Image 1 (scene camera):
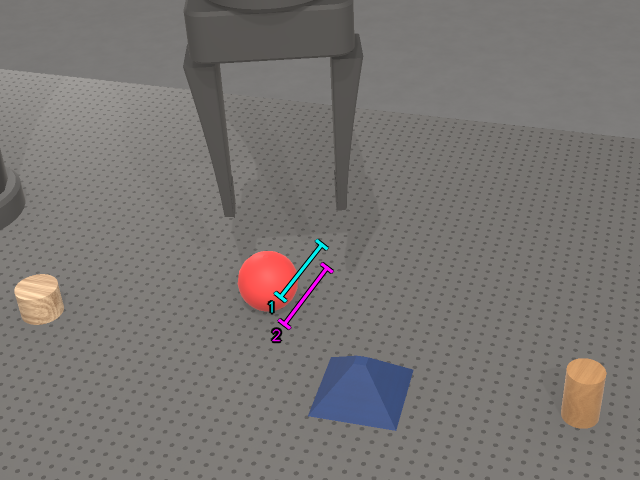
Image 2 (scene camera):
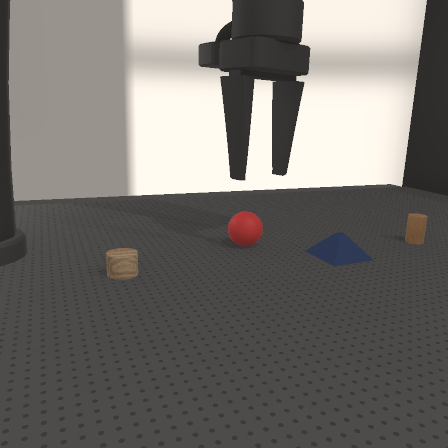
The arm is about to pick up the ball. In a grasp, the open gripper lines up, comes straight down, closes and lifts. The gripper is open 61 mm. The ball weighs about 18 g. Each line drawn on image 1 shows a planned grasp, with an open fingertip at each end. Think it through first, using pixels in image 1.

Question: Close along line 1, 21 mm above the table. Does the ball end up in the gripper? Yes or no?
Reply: Open fingertips: (280, 296) and (321, 244)
Way in: a finger hits the ball at (267, 284).
Answer: No
